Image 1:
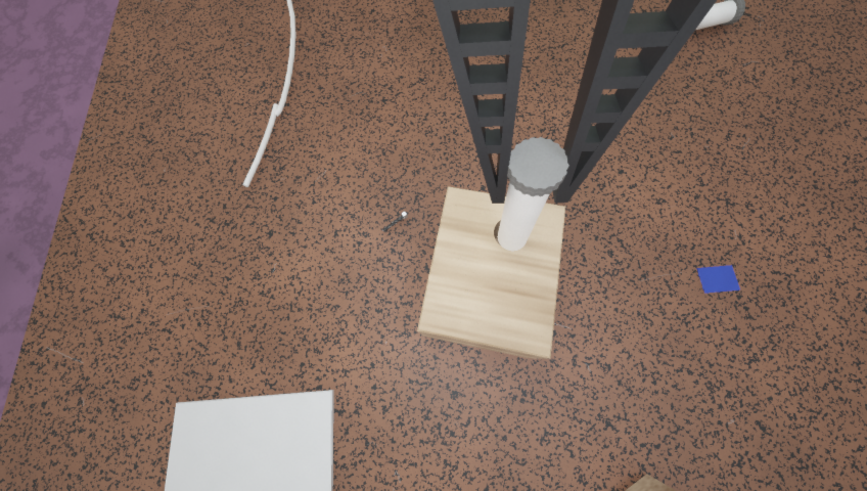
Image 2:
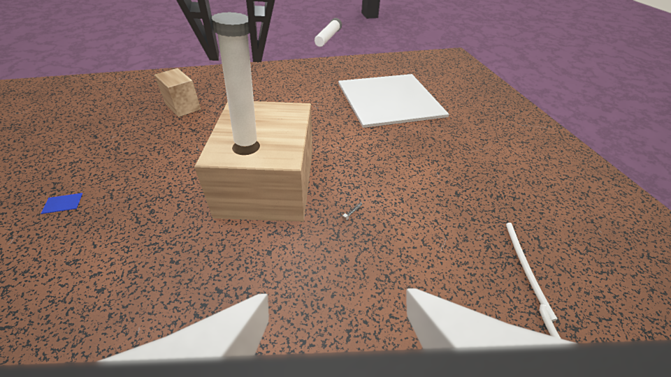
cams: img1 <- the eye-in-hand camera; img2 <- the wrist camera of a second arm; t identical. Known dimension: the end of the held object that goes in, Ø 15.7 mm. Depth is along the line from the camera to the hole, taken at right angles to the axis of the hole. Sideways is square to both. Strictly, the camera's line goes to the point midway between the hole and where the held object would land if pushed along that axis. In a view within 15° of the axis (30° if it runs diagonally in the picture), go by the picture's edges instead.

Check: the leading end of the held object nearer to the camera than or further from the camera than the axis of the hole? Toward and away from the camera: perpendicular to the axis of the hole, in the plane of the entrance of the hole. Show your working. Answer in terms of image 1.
Image 1: tip at (512, 237), hole at (510, 233)
Image 2: tip at (245, 140), hole at (246, 146)
Let g be the gap along the axis, d the offset away from image 1's camera, and s the offset to the right in image 1
s ≈ 1.8 mm
In image 1 it looks -1.9 mm out along the axis: 0.38 g + 0.93 d - 0.01 s = -1.9
In image 2 it looks 4.4 mm out along the axis: 0.81 g - 0.47 d + 0.36 s = 4.4
Solving: g = 2.8 mm, d = -3.2 mm
So: nearer
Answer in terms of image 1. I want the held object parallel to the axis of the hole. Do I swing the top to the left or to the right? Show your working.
Tip at (512, 237)
50 mm back along its center line: (525, 198)
If it were straight, that would be at (533, 197)
The difference has a component of 7.0 px to the left
At about 2.49 px/mm, that's 7.0 / 2.49 = 2.8 mm
Its top leans asin(2.8 / 50) = 3° that way, so its tip points to the right
So: right
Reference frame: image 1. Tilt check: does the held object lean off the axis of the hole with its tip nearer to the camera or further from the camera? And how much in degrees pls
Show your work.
If it were straight, the held object would be seen about 22° from end-on
It's seen about 20° from end-on
Its top leans 22 - 20 = 2° nearer to the camera, so its tip points further from the camera
So: further, 2°
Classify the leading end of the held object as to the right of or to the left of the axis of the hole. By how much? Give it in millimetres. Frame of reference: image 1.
right, 1.8 mm
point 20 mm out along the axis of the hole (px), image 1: (517, 219)
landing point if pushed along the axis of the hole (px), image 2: (246, 143)
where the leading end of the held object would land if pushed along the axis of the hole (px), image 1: (511, 239)
